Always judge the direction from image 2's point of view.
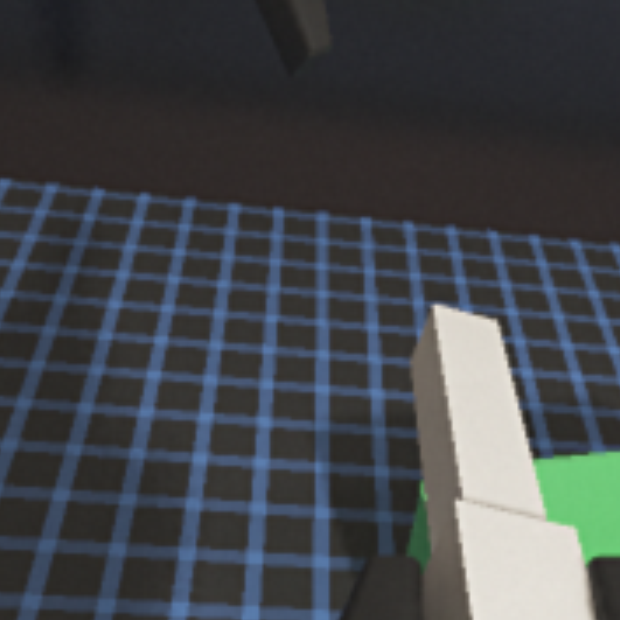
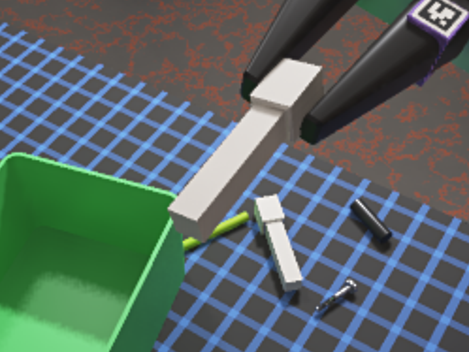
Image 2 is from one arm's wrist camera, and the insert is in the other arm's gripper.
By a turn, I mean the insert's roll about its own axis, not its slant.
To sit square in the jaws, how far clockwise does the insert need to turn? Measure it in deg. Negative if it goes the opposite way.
20
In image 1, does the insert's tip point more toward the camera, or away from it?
Away
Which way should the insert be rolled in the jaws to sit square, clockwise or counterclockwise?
Clockwise
